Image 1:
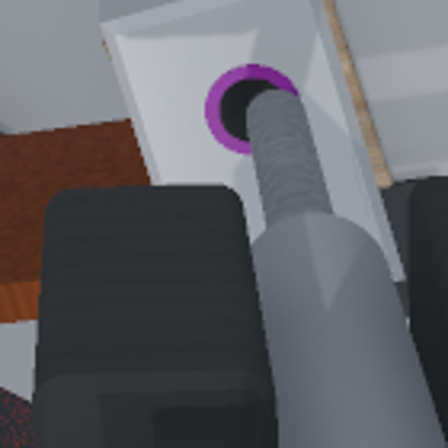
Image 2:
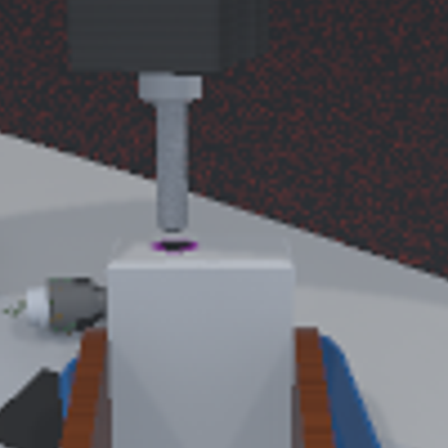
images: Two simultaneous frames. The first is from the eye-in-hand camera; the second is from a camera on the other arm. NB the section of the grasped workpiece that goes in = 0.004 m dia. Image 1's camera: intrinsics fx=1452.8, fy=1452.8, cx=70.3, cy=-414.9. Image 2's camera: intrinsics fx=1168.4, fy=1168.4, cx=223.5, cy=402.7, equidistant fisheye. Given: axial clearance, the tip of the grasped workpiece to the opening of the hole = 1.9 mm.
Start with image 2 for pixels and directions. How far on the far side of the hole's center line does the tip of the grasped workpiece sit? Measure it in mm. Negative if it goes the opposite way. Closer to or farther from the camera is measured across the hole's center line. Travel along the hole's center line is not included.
1.4
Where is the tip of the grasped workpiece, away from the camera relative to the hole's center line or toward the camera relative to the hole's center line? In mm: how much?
1.4 mm away
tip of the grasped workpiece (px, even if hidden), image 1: [275, 113]
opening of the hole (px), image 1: [253, 109]
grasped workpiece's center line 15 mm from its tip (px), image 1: [306, 249]
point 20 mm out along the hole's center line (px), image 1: [291, 298]
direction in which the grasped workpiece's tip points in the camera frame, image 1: [0.02, -0.15, 0.99]
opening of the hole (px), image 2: [175, 246]
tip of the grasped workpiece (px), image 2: [172, 229]
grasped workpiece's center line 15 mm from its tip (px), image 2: [171, 119]
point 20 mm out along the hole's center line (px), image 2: [173, 97]
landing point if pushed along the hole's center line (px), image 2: [172, 243]
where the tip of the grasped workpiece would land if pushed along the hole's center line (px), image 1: [271, 98]
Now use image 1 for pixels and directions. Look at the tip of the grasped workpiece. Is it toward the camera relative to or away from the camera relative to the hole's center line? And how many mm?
0.5 mm toward
